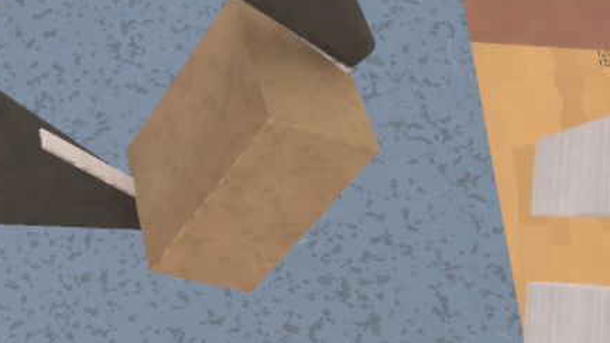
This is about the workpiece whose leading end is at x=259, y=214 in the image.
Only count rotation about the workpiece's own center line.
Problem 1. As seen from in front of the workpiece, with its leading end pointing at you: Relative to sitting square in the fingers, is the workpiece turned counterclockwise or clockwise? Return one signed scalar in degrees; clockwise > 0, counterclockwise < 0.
-16

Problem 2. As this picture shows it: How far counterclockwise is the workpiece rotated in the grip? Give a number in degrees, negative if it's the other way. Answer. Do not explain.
16

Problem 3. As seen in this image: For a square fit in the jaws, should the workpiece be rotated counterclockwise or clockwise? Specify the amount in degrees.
Clockwise, 16°

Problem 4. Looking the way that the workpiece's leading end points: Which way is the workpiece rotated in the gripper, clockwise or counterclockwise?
Clockwise
